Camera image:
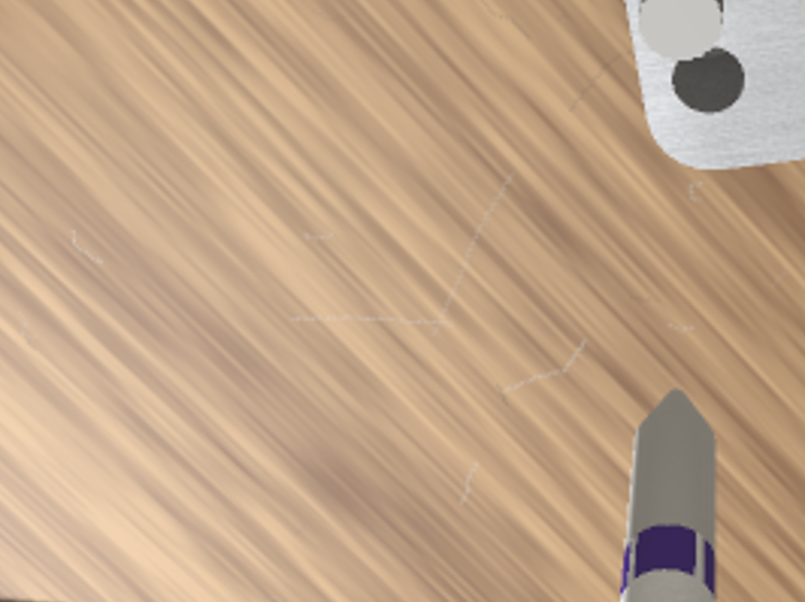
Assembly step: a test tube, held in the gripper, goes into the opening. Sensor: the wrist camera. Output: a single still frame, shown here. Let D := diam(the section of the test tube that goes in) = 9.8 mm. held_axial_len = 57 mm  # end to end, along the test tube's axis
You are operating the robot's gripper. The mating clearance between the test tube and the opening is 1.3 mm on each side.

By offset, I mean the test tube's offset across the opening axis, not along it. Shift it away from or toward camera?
Toward
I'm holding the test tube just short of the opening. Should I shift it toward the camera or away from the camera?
I should shift it toward the camera.
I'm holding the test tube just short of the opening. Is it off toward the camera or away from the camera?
It's off away from the camera.
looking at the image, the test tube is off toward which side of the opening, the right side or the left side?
the left side
